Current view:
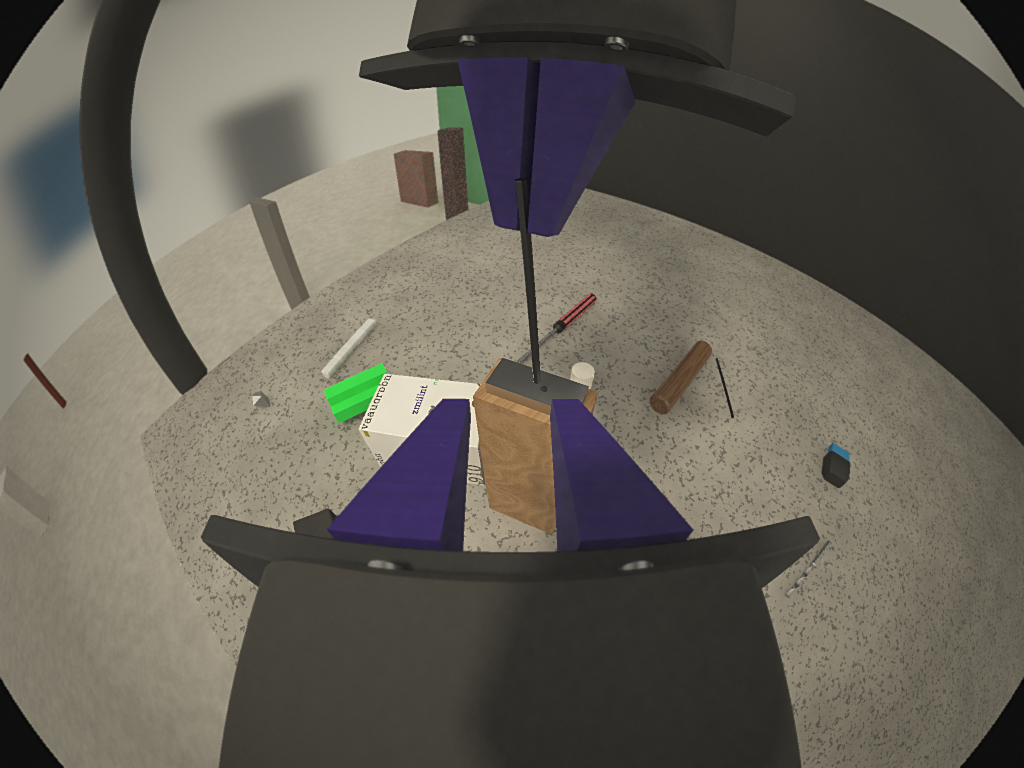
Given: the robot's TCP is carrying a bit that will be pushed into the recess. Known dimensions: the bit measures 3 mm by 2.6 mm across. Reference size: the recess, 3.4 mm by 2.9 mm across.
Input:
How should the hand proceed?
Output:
Swing the bit's top 5° to the right and 4° away from the viewer, pivoting on its bottom. Shift the bit 0.0030 m to the right and 0.0043 m away from the viewer. Then slide it straight in.
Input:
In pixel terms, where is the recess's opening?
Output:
(544, 389)
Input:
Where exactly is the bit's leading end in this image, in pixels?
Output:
(537, 381)
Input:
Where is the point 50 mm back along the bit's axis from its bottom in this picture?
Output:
(528, 269)
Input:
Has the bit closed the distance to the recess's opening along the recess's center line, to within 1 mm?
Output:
no
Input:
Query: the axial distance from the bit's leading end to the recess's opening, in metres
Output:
0.0092 m
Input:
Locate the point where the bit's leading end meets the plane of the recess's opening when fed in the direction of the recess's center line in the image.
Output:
(536, 396)
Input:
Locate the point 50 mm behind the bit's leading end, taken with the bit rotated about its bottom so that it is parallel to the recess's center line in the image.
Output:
(544, 262)
